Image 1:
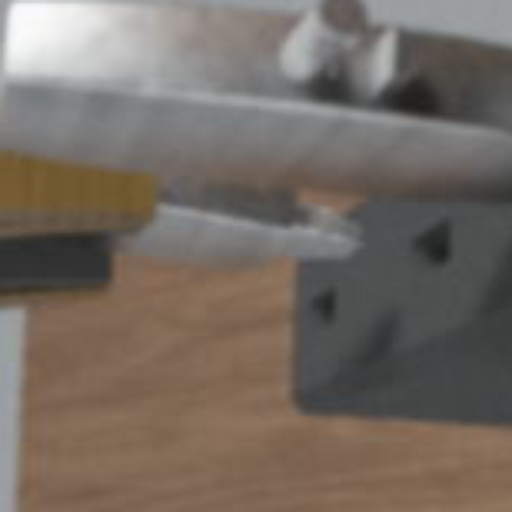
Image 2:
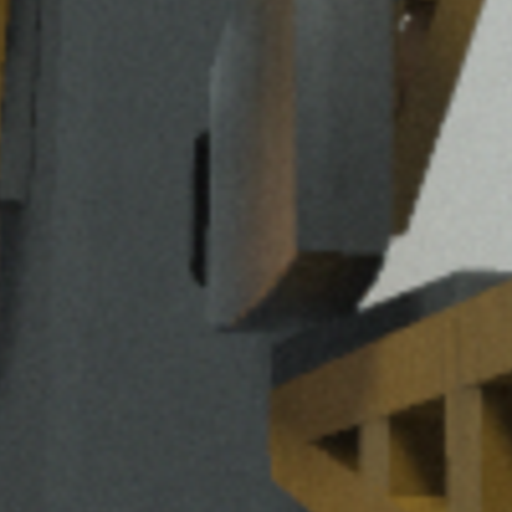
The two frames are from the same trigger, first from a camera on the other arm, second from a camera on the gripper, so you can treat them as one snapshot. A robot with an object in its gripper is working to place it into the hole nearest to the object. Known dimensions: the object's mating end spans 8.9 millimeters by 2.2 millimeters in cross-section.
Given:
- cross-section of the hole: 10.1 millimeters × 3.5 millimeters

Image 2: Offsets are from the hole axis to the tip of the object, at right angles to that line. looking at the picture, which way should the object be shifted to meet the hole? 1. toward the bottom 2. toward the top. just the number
2
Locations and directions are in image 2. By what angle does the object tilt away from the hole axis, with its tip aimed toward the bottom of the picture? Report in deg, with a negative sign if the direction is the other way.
-3.4
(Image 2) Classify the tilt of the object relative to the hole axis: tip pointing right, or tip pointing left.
right
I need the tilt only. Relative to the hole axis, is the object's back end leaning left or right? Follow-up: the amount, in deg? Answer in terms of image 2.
7.2° left
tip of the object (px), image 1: (354, 242)
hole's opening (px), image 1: (429, 249)
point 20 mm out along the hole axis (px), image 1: (181, 227)
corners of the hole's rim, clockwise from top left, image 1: (410, 240), (451, 215), (450, 259), (409, 281)
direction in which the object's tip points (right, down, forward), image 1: [0.94, 0.16, 0.28]
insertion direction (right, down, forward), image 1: [0.93, 0.04, 0.35]
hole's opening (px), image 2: (219, 208)
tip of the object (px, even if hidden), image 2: (233, 220)
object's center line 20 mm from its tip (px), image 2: (277, 172)
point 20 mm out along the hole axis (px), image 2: (302, 140)
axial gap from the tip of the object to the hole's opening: 6 mm
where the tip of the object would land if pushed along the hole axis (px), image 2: (212, 237)
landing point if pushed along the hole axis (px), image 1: (422, 249)
